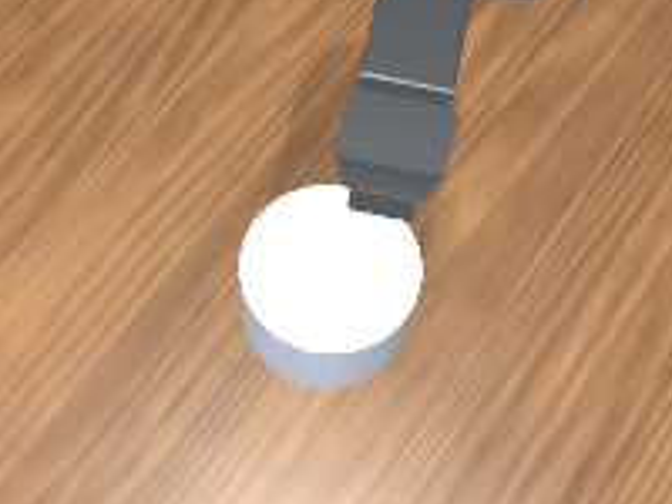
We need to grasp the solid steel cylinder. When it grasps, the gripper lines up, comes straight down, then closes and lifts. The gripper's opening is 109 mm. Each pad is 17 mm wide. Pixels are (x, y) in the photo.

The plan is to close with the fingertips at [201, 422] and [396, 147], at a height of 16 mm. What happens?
It's held firmly, and lifts cleanly.
